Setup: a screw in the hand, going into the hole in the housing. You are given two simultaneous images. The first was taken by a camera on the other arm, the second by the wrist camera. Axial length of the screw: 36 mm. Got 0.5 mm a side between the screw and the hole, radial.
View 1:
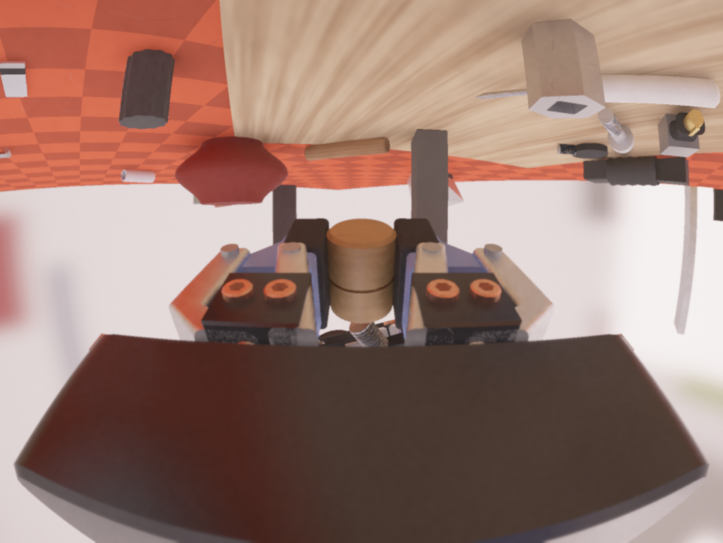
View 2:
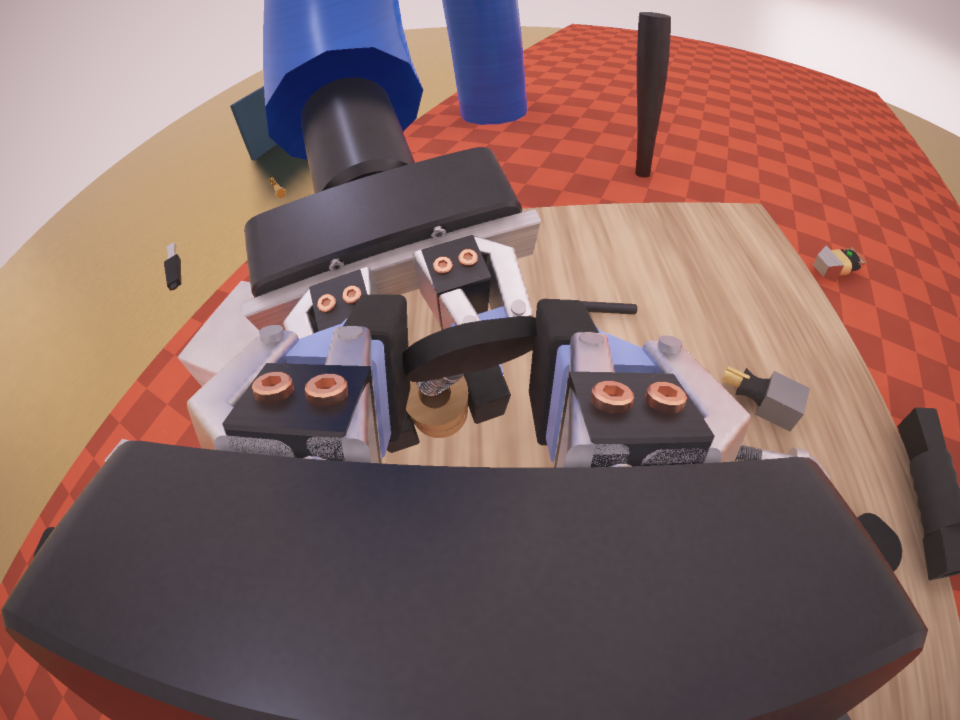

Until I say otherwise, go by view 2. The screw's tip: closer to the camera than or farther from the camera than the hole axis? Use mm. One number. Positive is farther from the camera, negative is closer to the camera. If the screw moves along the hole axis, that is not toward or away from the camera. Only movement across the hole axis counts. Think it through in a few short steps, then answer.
View 2: tip at (428,382), hole at (434,392)
View 1: tip at (359,323), hole at (361,303)
Let g be the gap along the axis, d the offset away from view 2's camera, and s the offset to the right in view 2
s ≈ -0.8 mm
In view 2 it looks 3.0 mm out along the axis: 0.25 g + 0.97 d + 0.01 s = 3.0
In view 1 it looks 6.0 mm out along the axis: 0.81 g + 0.58 d - 0.03 s = 6.0
Solving: g = 6.3 mm, d = 1.5 mm
Answer: 1.5

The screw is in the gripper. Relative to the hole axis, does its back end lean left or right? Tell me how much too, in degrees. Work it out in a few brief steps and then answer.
Tip at (428,382)
30 mm back along its center line: (488,339)
If it were straight, that would be at (417,342)
The difference has a component of 71.0 px right
At about 4.8 px/mm, that's 71.0 / 4.8 = 14.8 mm
Its back end leans asin(14.8 / 30) = 30° that way, so its tip points left
Answer: 30° right
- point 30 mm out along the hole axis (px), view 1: (361,373)
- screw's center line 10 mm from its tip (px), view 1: (374,342)
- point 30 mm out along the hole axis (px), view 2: (425,358)
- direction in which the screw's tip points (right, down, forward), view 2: [-0.51, 0.34, 0.79]
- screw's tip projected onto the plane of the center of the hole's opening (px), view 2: (430,388)
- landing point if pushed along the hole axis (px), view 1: (359,306)
